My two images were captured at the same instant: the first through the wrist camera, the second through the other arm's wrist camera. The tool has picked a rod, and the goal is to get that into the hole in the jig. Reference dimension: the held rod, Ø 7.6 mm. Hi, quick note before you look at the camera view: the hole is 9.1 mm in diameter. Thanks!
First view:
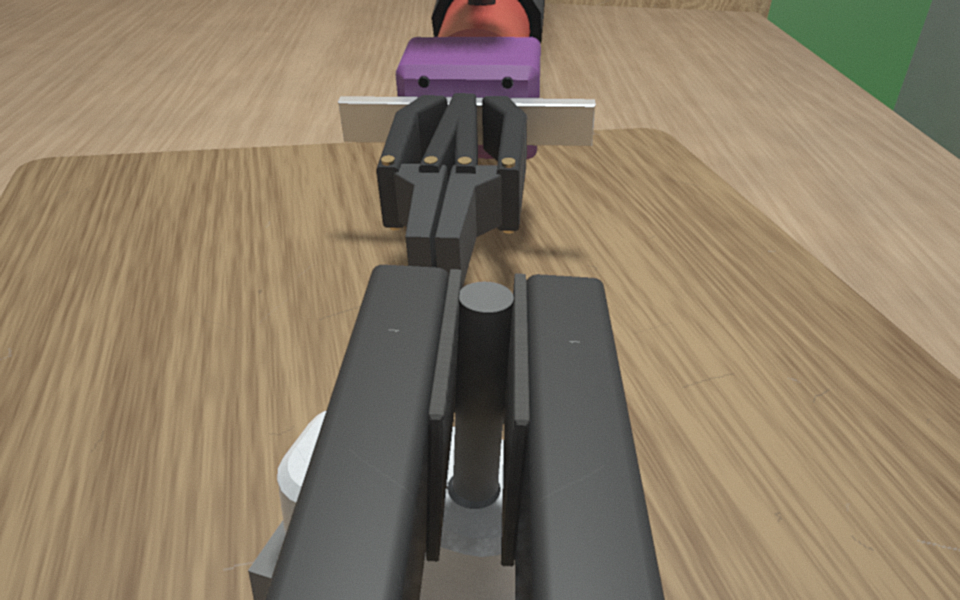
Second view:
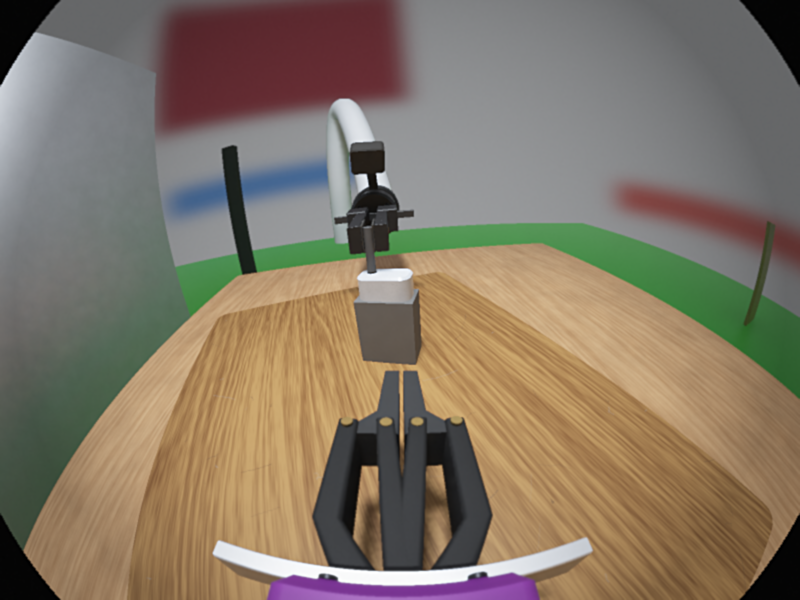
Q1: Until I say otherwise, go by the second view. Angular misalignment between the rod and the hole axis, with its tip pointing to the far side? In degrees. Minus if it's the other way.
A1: 0
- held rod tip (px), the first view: [475, 484]
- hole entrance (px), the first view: [474, 488]
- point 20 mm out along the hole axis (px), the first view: [479, 397]
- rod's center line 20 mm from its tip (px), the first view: [480, 392]
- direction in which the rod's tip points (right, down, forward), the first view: [-0.04, 0.83, 0.56]
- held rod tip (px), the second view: [371, 270]
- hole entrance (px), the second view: [372, 272]
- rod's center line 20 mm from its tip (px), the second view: [369, 248]
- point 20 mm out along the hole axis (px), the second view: [369, 249]
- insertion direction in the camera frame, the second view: [0.07, 0.91, 0.40]
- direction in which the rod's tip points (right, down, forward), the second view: [0.07, 0.92, 0.39]
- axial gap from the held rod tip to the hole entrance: 1.4 mm
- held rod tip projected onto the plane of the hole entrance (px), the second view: [372, 272]
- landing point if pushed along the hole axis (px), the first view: [475, 489]
